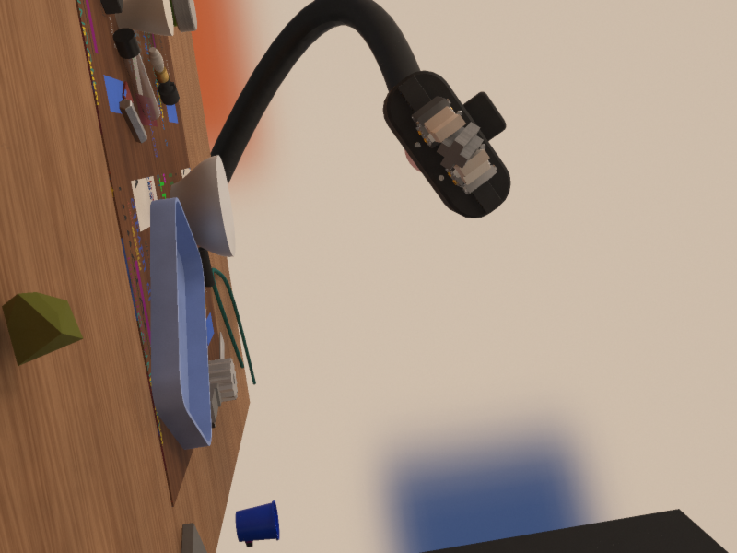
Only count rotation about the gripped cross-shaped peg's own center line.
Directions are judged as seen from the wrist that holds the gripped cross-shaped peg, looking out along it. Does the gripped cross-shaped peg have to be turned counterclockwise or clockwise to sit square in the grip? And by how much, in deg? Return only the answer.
counterclockwise, 24°
